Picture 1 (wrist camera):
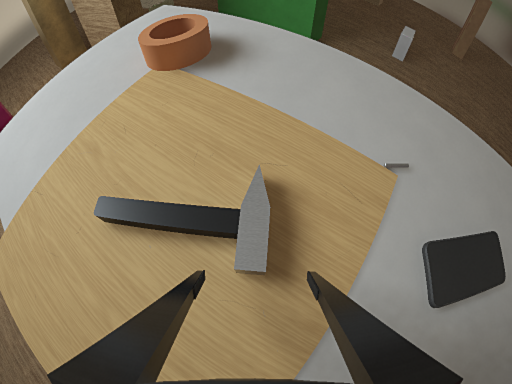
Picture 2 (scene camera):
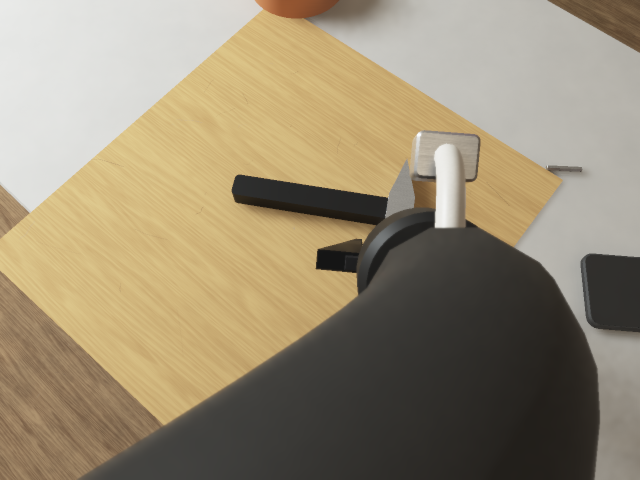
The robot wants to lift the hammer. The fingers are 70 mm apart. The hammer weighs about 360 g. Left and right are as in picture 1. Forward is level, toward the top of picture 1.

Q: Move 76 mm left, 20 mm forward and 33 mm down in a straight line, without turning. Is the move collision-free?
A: No
